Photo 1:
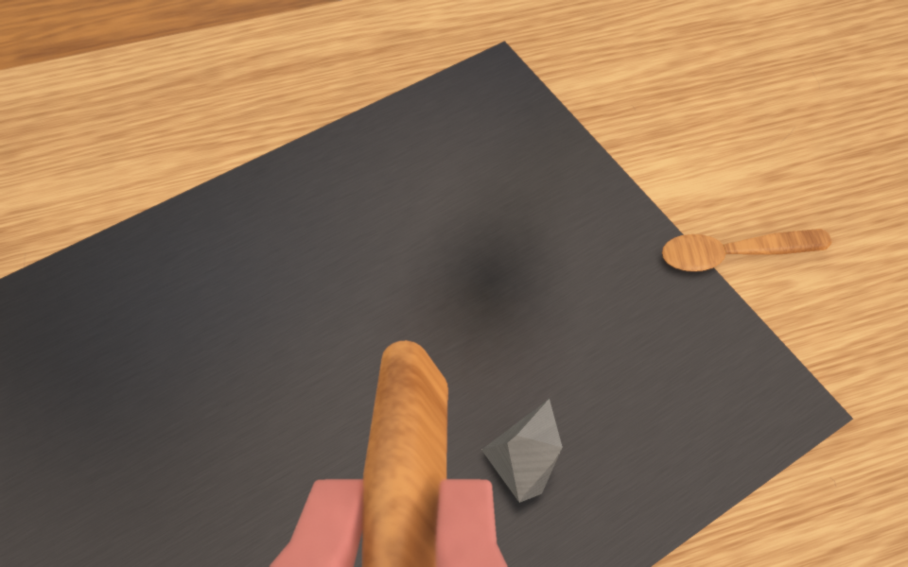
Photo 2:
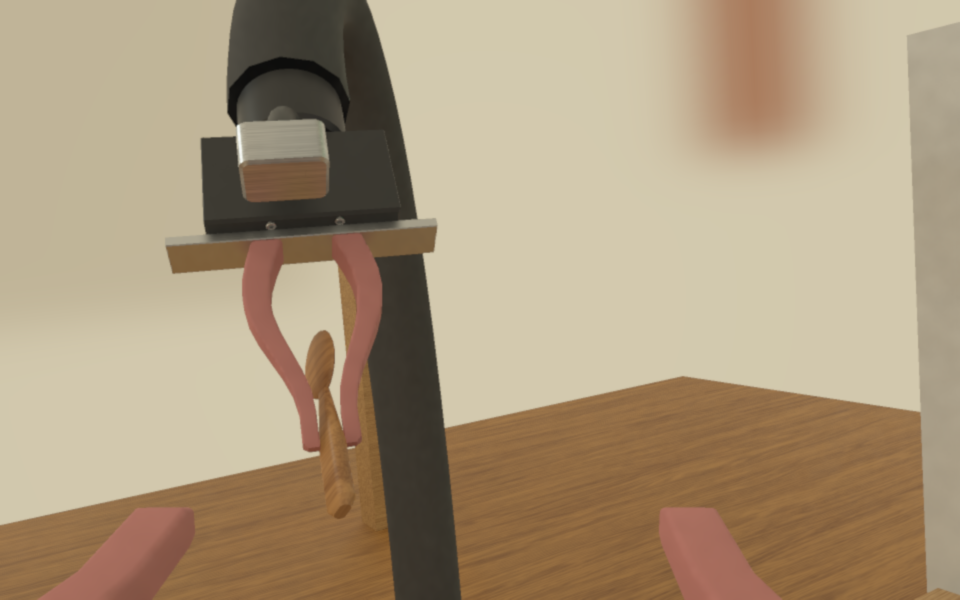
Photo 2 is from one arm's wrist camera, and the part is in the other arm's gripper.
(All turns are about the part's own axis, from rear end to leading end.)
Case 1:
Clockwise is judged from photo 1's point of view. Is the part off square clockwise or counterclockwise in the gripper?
counterclockwise

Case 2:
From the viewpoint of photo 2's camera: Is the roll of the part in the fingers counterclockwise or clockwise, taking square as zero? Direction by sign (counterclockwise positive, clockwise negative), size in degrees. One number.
-30.2
